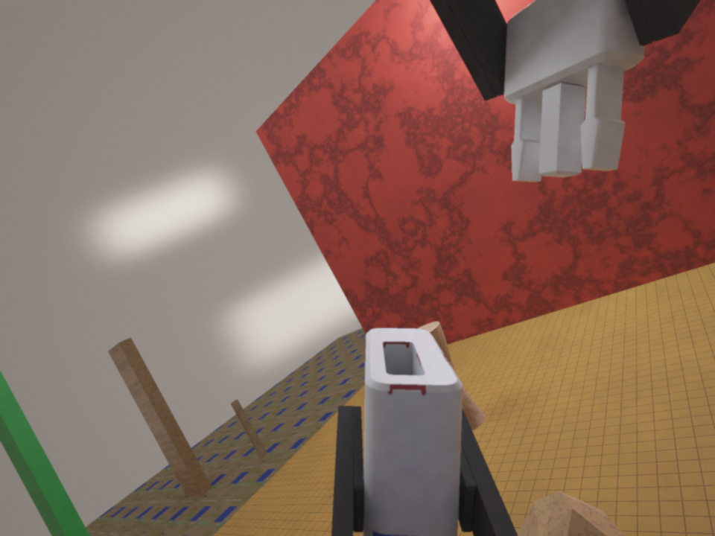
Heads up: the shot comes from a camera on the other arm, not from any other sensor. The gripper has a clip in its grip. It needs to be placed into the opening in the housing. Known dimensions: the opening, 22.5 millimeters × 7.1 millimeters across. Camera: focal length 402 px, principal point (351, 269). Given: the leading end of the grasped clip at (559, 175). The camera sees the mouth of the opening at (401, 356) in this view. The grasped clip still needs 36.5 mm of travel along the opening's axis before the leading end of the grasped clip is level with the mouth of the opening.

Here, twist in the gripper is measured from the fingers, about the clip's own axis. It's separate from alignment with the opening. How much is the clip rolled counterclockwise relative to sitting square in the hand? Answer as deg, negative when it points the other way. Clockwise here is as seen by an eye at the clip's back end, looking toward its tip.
-11.4
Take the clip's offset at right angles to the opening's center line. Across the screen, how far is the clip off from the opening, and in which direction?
28.7 mm to the right
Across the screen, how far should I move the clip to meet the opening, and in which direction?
28.7 mm to the left
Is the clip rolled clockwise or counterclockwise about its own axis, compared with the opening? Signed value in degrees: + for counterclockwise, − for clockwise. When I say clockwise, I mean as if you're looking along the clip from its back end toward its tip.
21.6
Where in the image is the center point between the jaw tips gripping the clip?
(574, 58)
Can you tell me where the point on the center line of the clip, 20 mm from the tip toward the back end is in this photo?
(565, 67)
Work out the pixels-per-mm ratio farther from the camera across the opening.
1.7
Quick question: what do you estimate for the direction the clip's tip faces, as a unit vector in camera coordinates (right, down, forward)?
[-0.01, 1.00, 0.09]
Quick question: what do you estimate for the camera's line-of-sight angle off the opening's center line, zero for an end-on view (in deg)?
72.8
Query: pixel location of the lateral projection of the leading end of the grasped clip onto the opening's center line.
(404, 175)
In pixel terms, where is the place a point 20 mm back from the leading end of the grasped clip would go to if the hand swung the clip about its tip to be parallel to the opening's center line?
(565, 67)
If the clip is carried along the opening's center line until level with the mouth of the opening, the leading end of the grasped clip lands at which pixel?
(549, 359)
